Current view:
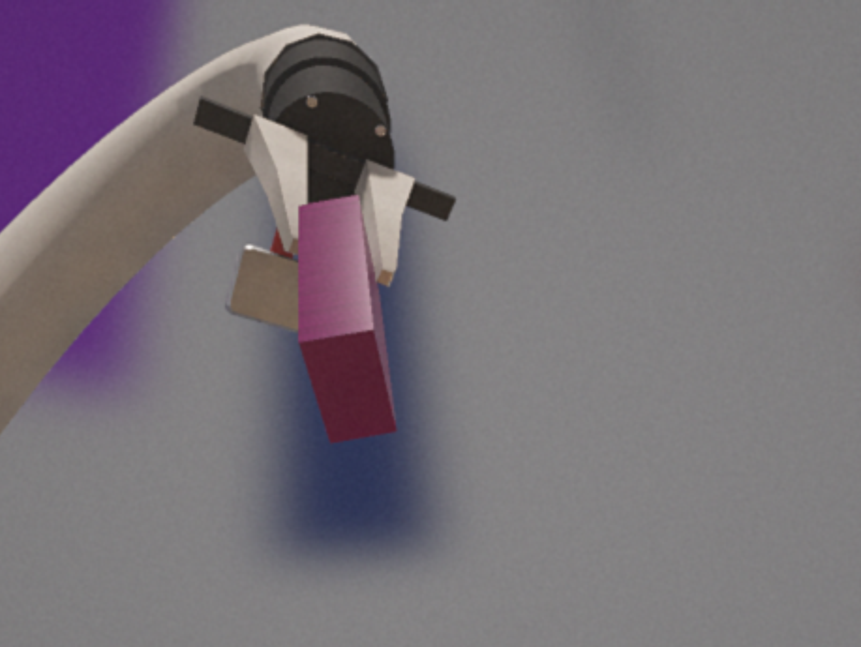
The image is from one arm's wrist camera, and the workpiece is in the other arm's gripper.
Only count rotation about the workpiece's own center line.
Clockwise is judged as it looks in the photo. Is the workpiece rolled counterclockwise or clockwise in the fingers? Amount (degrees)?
32° counterclockwise

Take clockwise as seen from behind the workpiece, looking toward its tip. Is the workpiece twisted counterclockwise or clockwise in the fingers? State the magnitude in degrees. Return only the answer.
32° clockwise
